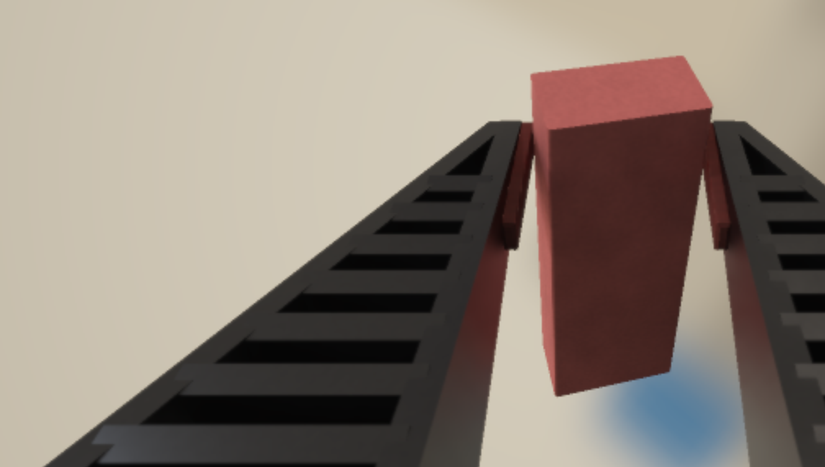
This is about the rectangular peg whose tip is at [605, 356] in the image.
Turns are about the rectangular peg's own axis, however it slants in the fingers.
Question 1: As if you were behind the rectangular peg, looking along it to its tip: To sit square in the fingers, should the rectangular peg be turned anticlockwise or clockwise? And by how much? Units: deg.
clockwise, 15.6 degrees
